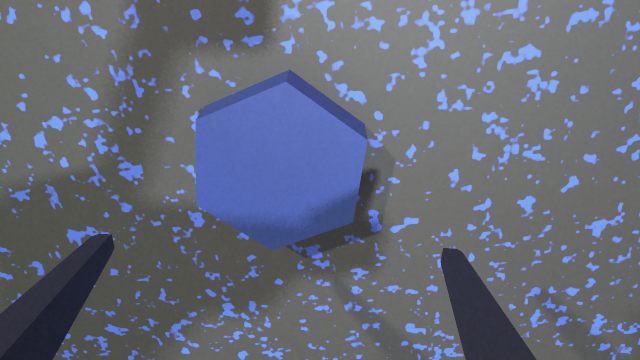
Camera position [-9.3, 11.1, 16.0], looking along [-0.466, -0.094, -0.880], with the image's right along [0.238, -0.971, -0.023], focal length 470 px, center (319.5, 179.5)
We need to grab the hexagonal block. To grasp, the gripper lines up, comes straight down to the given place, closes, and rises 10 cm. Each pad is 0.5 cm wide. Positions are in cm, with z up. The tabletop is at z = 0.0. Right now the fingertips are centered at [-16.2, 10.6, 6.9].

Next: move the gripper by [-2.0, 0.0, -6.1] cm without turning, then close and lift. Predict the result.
It's held firmly, and lifts cleanly.
